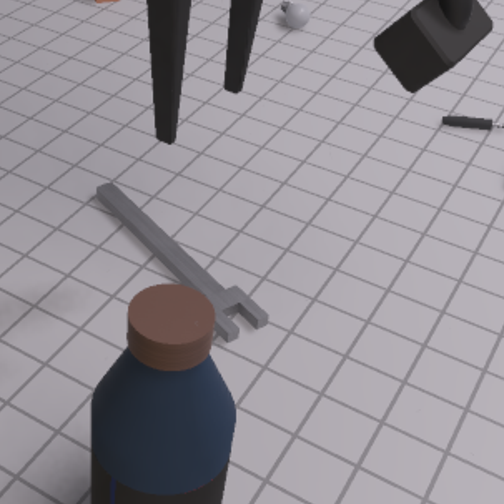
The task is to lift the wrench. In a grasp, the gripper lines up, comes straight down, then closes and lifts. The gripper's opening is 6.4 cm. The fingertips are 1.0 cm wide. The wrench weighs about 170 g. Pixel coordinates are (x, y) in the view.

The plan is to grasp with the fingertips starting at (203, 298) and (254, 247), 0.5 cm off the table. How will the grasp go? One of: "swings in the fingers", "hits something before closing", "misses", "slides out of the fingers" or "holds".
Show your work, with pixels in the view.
Way in: a finger hits the wrench at (208, 297).
Answer: hits something before closing
